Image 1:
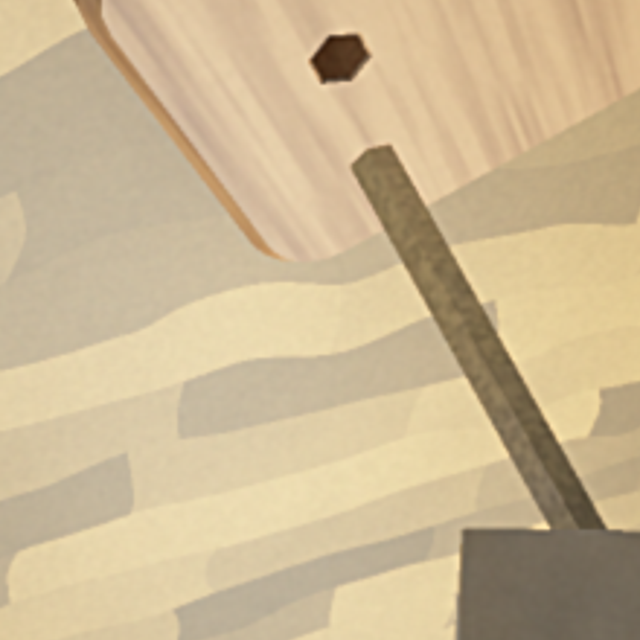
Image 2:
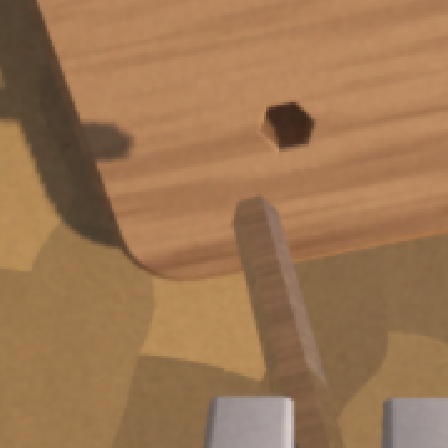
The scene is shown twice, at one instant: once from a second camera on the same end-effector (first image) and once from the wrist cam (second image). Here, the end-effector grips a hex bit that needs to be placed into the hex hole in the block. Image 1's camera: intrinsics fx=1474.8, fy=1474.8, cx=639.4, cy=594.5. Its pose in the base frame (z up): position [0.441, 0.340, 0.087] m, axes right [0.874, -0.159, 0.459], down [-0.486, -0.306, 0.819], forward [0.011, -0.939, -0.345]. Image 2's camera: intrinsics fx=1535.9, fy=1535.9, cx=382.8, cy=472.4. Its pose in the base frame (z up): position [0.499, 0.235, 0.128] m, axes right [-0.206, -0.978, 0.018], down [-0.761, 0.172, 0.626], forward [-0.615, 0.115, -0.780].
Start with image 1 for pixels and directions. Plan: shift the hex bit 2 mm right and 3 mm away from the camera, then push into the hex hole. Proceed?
Not yet. Swing the hex bit's rear end 9.7° towards the camera, pivoting on its tip. Then make that move, and slide it straight in.
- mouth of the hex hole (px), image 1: (340, 58)
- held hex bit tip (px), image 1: (372, 159)
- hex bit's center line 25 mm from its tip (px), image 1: (542, 463)
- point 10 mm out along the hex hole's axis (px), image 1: (395, 156)
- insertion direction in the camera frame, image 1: [-0.46, -0.82, 0.34]
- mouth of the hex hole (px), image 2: (286, 126)
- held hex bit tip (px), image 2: (254, 214)
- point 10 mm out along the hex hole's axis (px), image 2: (282, 183)
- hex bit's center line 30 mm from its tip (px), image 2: (308, 425)
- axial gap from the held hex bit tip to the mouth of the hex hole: 11 mm
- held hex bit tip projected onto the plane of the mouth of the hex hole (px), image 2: (260, 148)
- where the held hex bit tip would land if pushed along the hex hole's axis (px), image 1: (309, 45)
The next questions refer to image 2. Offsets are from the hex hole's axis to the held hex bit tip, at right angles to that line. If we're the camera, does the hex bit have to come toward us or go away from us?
toward us
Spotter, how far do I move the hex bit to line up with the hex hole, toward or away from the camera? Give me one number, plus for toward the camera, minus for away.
+2 mm
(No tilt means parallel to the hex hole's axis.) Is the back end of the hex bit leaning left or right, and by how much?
Right, 9.2°
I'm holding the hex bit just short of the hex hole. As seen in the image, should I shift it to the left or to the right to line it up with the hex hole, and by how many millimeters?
To the right, 2 mm
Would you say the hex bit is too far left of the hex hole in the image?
Yes
